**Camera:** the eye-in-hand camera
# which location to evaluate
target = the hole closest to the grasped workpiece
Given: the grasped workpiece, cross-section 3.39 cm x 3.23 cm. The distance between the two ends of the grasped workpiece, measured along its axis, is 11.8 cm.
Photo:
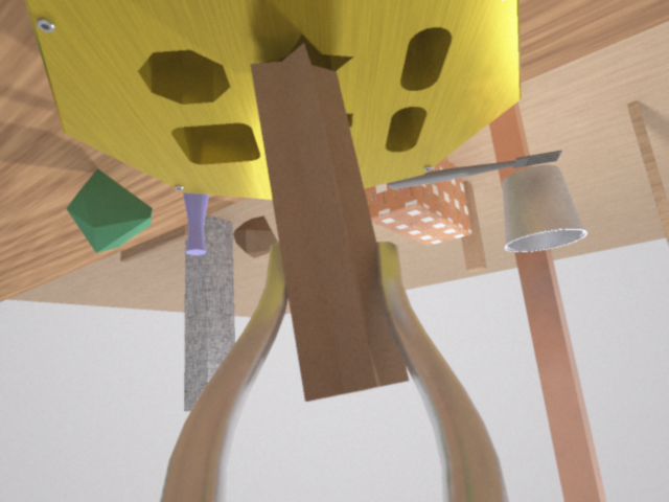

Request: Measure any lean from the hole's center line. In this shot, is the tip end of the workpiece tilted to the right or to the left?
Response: It's tilted to the left.
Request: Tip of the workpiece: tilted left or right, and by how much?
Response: Left by 6°
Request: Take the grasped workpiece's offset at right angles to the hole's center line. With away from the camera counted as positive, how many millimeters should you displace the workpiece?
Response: 2.8 mm
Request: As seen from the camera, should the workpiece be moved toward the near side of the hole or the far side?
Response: far
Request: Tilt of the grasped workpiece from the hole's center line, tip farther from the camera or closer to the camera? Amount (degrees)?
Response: farther, 3°
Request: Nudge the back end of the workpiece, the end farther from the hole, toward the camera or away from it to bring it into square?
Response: Away from it
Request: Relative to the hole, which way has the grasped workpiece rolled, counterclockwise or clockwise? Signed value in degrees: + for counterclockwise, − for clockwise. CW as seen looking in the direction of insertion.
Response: -20
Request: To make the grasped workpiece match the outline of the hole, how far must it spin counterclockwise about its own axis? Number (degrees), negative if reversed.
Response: 20
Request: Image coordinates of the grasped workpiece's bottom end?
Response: (291, 78)
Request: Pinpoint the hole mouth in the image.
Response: (305, 70)
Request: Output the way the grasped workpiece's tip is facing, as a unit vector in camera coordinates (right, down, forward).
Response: [-0.19, -0.93, 0.31]
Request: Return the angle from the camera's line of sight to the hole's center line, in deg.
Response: 52°
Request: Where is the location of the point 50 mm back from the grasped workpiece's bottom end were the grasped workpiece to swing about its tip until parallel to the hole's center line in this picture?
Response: (299, 198)
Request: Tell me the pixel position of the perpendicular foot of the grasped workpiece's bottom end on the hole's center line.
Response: (306, 82)
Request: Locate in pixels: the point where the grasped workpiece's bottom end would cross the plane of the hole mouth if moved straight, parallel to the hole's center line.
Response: (290, 66)
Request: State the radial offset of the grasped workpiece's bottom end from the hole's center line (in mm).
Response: 6.5 mm
